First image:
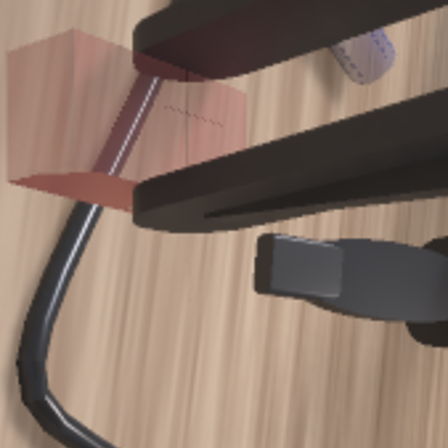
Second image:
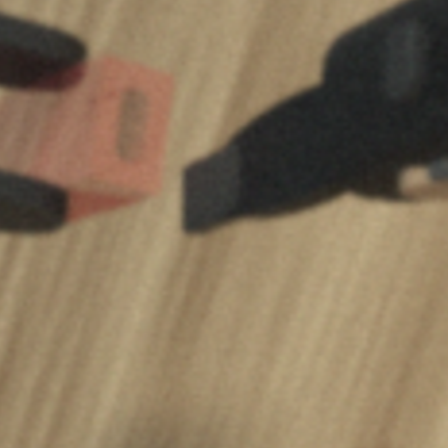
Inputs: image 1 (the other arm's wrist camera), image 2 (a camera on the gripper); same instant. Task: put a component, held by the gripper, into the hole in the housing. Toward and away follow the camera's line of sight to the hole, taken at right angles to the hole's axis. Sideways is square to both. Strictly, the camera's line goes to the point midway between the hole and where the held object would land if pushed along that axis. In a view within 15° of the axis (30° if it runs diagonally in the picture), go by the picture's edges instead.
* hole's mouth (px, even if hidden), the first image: [212, 160]
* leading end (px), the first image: [263, 263]
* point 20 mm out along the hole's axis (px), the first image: [309, 190]
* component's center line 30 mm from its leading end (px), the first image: [419, 287]
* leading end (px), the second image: [193, 200]
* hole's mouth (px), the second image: [132, 125]
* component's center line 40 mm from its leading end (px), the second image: [412, 103]
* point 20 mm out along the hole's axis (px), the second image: [243, 85]
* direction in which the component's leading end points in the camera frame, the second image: [-0.38, 0.00, 0.93]
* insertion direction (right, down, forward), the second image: [-0.49, -0.02, 0.87]
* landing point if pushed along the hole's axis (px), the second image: [130, 218]
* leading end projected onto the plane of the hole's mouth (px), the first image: [204, 249]
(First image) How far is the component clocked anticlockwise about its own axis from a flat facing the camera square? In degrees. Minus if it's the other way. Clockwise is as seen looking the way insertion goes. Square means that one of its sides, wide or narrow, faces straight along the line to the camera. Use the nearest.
-9
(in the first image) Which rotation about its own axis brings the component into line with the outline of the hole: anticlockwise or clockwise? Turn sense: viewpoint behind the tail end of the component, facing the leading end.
clockwise
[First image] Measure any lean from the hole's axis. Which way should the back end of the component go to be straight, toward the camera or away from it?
Away from the camera, by 7°.
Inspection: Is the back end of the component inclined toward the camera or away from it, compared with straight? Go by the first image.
The back end is inclined 7° toward the camera.
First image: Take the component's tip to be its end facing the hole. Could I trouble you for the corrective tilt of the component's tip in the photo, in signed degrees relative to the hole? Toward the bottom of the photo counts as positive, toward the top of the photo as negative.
-3°
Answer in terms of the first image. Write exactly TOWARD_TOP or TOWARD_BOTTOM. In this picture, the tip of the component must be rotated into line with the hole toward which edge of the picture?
TOWARD_TOP
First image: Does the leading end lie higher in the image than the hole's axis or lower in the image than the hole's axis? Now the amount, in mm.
lower, 9 mm
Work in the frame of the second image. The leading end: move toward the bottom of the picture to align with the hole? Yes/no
no
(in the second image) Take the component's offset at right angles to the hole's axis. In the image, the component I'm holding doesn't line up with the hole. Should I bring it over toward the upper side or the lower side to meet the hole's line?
upper
